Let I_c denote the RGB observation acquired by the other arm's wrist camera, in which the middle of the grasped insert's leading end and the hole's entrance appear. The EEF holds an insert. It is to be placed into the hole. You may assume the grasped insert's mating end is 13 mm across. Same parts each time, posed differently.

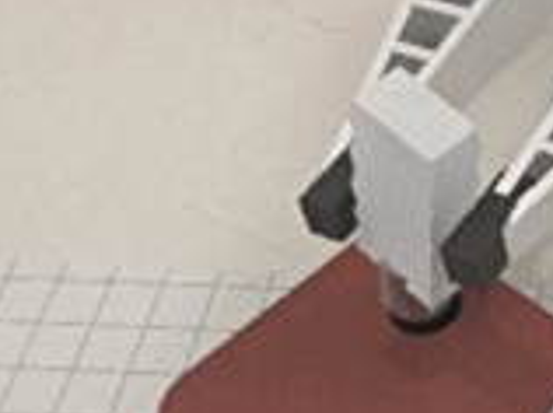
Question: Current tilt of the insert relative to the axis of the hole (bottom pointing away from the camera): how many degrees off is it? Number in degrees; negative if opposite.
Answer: +8
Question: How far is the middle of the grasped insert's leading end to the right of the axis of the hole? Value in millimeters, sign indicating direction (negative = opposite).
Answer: -1.2
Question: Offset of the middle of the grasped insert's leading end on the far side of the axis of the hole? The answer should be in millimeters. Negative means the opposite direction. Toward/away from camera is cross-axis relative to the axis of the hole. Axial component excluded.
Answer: -1.2
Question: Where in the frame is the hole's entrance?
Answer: (426, 305)
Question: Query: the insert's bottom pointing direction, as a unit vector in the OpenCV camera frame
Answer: [-0.12, 0.62, 0.77]

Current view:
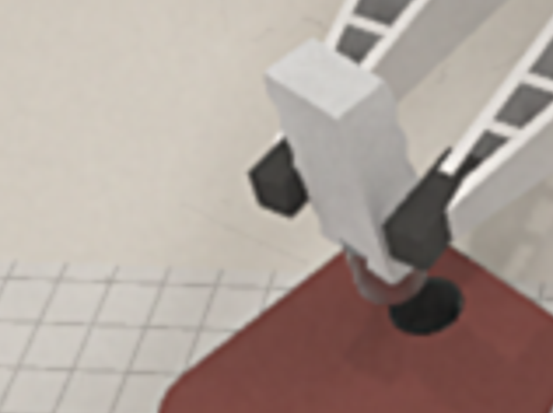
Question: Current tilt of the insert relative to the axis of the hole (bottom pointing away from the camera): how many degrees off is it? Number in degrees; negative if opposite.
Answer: 0
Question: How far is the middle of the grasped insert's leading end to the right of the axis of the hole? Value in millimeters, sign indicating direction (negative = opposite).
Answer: -4.8
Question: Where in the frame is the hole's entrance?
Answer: (426, 305)
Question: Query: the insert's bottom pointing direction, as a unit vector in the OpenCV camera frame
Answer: [0.09, 0.68, 0.73]

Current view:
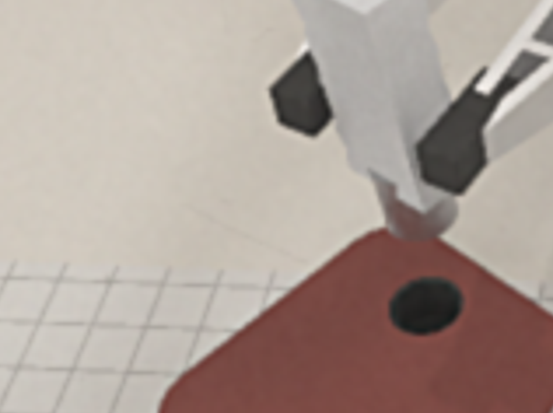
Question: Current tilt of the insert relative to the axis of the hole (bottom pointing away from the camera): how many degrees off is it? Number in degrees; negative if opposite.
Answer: -4
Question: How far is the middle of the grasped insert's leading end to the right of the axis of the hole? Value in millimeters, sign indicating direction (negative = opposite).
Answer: +3.2
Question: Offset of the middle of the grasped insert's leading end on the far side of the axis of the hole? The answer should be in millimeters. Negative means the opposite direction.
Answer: -3.5
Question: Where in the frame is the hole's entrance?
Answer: (426, 305)
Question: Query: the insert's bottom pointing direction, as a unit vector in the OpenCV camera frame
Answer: [0.11, 0.73, 0.67]

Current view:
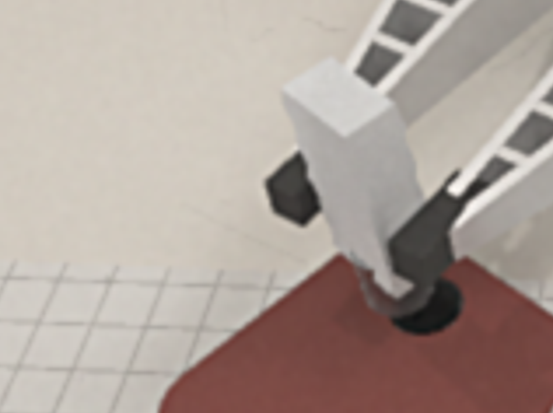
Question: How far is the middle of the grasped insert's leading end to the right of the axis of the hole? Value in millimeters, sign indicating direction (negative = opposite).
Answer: -4.1
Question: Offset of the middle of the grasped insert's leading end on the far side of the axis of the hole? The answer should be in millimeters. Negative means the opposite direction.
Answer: +4.4
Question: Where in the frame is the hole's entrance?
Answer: (426, 305)
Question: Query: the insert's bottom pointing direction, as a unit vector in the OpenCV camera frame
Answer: [0.08, 0.69, 0.72]

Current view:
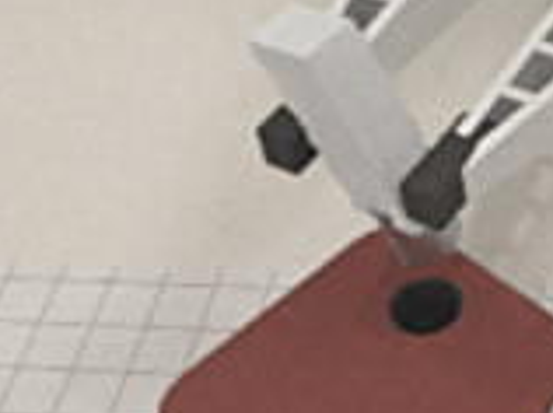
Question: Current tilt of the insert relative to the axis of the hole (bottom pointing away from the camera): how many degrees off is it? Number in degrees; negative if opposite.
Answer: -11
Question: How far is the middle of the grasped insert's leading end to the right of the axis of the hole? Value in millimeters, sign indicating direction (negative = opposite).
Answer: +3.8
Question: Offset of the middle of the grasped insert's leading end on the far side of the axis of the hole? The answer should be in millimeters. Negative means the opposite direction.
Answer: +3.8
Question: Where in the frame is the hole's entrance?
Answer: (426, 305)
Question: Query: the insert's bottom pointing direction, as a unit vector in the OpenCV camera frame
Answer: [0.35, 0.72, 0.60]

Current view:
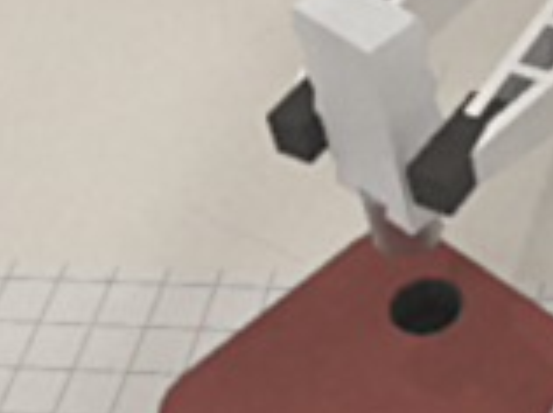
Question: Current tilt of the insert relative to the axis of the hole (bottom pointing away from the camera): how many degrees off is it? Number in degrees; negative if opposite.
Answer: 0
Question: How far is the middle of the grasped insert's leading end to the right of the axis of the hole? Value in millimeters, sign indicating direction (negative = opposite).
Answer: 0.0
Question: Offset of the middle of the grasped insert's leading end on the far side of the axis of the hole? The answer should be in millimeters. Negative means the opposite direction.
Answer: 0.0
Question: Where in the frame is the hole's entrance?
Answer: (426, 305)
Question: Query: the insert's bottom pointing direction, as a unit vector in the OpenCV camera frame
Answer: [0.05, 0.69, 0.72]

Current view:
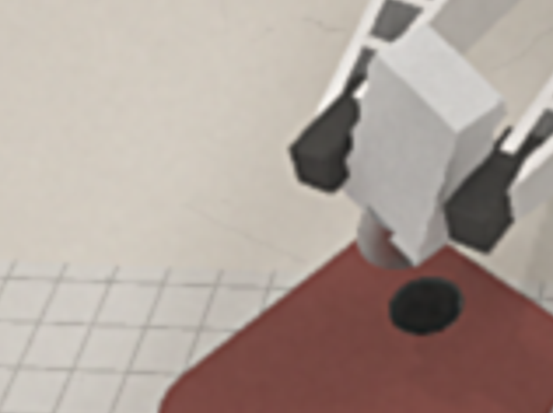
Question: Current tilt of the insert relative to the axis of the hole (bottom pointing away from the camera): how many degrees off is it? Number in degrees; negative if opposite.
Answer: +16
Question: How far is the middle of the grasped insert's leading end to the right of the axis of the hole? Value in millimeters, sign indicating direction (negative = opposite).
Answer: -3.1
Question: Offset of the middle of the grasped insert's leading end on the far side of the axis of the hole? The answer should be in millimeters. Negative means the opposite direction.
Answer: +1.3
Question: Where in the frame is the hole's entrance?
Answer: (426, 305)
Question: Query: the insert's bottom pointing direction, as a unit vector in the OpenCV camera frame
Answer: [-0.28, 0.53, 0.80]

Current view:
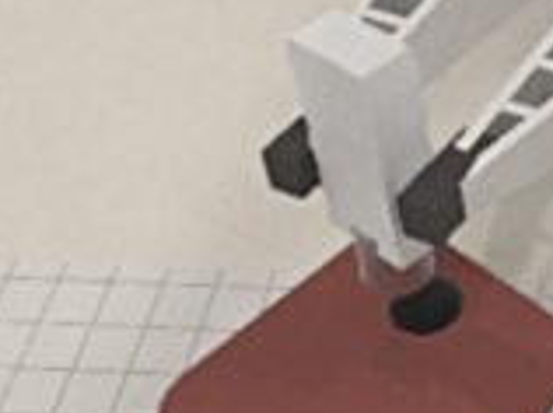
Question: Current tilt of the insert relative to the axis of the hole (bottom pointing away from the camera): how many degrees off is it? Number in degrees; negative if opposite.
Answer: -5
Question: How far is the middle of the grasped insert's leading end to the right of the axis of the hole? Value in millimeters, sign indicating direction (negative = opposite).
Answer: -3.4
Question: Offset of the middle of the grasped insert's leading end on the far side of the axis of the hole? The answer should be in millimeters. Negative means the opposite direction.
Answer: -2.6
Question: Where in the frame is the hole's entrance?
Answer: (426, 305)
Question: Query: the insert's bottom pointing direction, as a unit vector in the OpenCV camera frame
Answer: [0.05, 0.76, 0.65]
